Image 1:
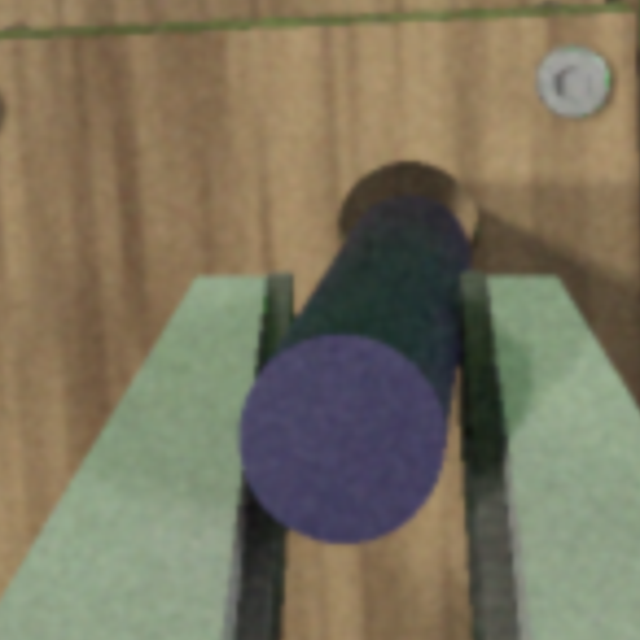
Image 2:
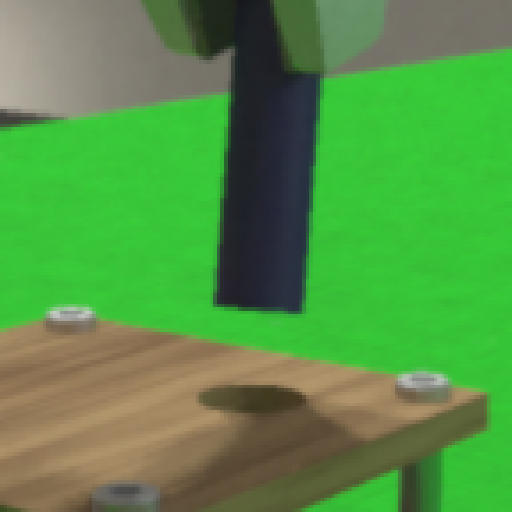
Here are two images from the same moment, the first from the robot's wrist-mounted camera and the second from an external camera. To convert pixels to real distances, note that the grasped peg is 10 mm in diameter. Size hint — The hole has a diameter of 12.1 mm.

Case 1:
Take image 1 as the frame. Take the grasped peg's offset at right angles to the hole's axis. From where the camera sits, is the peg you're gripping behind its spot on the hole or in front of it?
In front
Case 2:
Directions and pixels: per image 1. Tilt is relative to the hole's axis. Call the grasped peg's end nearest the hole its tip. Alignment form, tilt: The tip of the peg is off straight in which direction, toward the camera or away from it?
The tip is off straight by 11° away from the camera.
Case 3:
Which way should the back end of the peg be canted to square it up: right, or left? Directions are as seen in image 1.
It should be canted right.
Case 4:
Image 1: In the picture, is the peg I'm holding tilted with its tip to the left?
No
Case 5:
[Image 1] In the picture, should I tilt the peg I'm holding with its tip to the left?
Yes
